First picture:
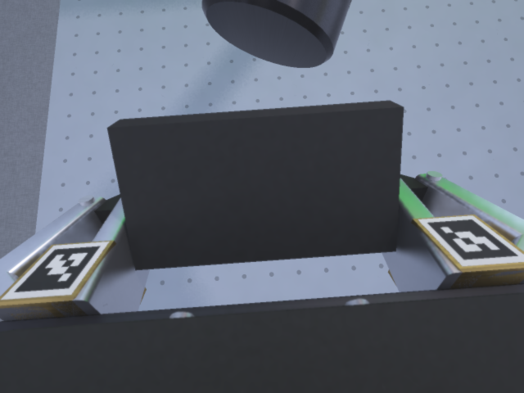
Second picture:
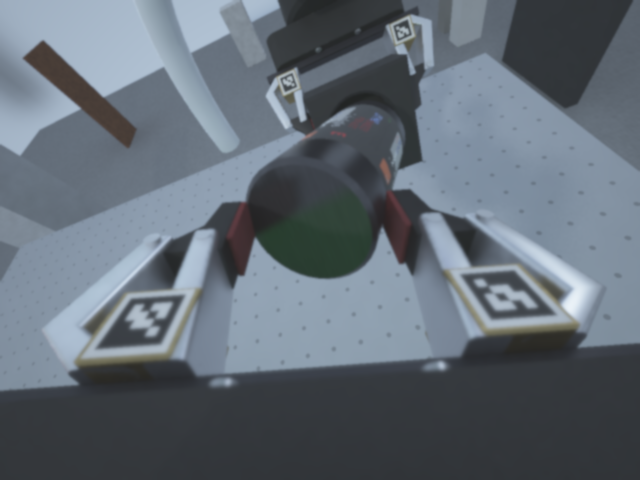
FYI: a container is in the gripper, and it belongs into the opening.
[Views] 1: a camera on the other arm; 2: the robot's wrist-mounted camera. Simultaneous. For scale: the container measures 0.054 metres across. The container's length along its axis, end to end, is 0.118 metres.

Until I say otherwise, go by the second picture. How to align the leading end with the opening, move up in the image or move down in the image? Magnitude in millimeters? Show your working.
Leading end at (366, 142), opening at (362, 133)
Gap along the axis ≈ 32.8 mm
Pushed straight in, it lands at (358, 130)
Its miss has a component of 2.7 px up in the image
Scale that way ≈ 1.28 px/mm
Offset = 2.7 / 1.28 = 2.1 mm
Answer: Down, 2.1 mm

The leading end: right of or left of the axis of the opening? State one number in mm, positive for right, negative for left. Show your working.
Leading end at (366, 142), opening at (362, 133)
Gap along the axis ≈ 32.8 mm
Pushed straight in, it lands at (358, 130)
Its miss has a component of 4.2 px left
Scale that way ≈ 1.2 px/mm
Offset = 4.2 / 1.2 = 3.5 mm
Answer: -3.5

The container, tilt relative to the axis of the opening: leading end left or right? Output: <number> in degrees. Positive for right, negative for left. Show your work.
Leading end at (366, 142)
50 mm back along its center line: (349, 166)
If it were straight, that would be at (383, 166)
The difference has a component of 32.2 px left
At about 1.74 px/mm, that's 32.2 / 1.74 = 18.5 mm
Its tail end leans asin(18.5 / 50) = 22° that way, so its leading end points right
Answer: 22

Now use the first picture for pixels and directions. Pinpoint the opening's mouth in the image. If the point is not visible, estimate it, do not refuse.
(266, 126)

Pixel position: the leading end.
(267, 42)

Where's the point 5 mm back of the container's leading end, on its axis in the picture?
(271, 28)

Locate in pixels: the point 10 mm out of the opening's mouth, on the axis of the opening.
(264, 103)

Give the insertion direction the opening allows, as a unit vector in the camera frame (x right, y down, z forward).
[0.07, 0.98, 0.19]

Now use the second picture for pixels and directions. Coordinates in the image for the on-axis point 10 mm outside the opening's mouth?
(365, 136)

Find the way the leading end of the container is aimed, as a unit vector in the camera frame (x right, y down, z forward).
[0.33, -0.56, 0.76]

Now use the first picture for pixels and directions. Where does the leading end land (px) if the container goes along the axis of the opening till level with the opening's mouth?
(272, 125)

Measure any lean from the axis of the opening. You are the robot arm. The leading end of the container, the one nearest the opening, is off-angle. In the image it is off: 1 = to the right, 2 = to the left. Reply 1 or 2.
2

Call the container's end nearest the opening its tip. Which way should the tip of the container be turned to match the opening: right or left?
Right
